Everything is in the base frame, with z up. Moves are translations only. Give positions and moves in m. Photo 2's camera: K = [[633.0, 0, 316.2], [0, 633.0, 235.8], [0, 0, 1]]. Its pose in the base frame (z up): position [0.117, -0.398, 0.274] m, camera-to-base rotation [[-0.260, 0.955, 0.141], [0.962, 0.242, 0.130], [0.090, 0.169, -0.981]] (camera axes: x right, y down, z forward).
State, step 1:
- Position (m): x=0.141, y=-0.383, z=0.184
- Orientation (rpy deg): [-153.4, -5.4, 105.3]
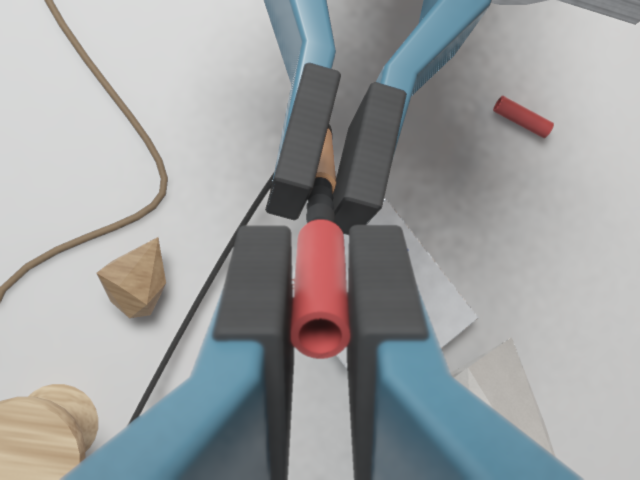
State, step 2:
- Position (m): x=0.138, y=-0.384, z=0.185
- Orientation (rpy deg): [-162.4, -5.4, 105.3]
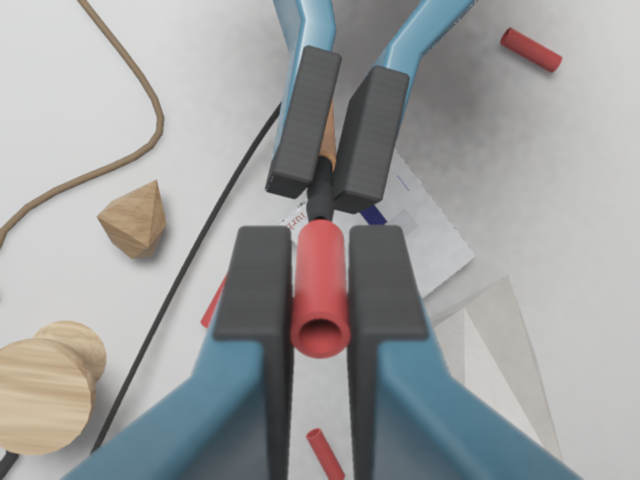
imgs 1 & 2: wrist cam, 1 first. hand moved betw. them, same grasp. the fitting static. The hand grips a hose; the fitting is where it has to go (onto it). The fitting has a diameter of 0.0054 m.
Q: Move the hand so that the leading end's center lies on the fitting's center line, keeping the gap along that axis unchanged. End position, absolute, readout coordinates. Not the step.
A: x=0.138, y=-0.384, z=0.185
